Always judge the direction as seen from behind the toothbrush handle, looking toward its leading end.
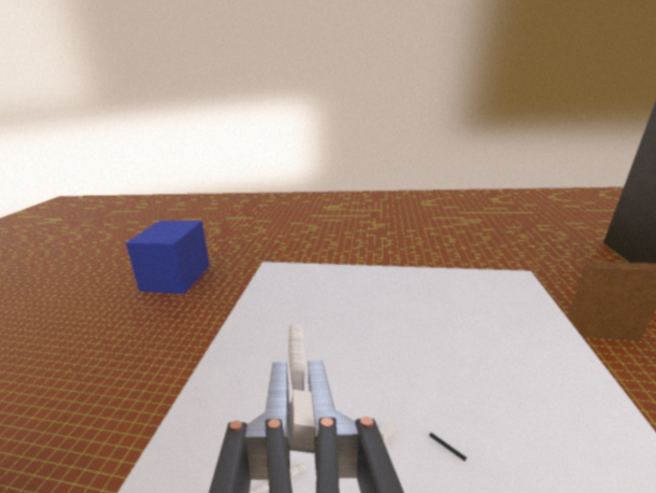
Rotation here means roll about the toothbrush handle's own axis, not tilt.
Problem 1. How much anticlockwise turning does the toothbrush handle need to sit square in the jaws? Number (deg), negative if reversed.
+12
